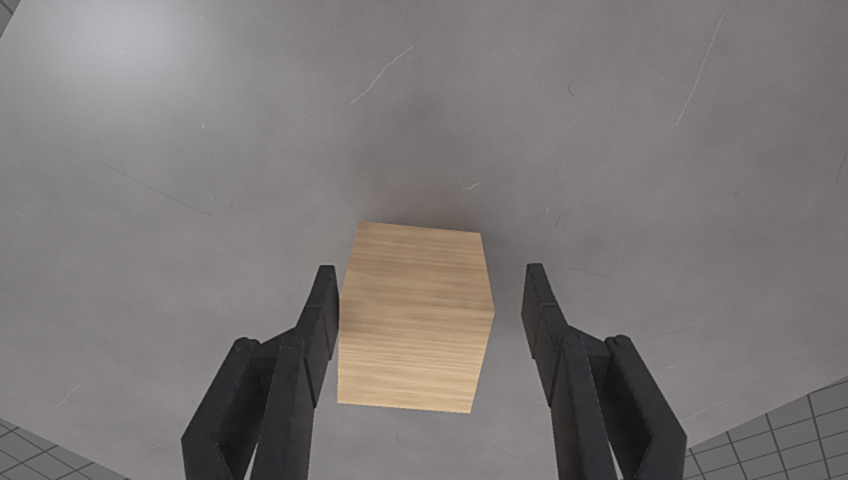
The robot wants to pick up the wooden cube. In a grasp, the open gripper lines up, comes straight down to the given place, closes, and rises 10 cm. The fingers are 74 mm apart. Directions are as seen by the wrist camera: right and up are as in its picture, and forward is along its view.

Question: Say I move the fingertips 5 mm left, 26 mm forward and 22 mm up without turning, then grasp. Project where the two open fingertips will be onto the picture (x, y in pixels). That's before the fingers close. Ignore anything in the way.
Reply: [337, 237] and [500, 235]

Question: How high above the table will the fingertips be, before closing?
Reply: 13 mm

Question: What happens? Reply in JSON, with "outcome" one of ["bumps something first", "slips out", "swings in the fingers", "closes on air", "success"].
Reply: {"outcome": "success"}

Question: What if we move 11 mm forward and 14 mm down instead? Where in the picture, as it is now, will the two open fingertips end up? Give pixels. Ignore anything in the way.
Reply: [343, 322] and [518, 321]

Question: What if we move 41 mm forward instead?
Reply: [353, 282] and [505, 281]

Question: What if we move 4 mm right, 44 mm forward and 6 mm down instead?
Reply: [362, 293] and [512, 292]

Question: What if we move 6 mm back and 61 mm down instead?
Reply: [335, 449] and [526, 449]
